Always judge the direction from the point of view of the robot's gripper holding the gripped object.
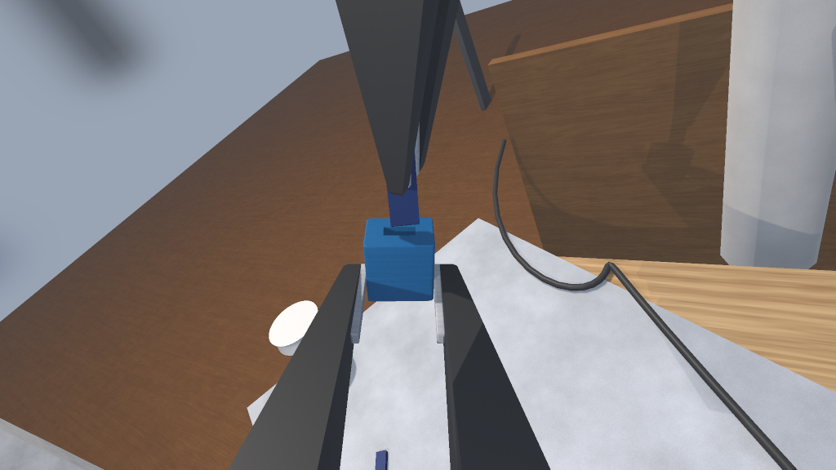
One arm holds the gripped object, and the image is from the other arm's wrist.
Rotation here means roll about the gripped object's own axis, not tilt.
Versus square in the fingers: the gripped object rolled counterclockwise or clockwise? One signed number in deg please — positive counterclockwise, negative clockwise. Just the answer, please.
22
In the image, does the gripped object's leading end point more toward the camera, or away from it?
Away
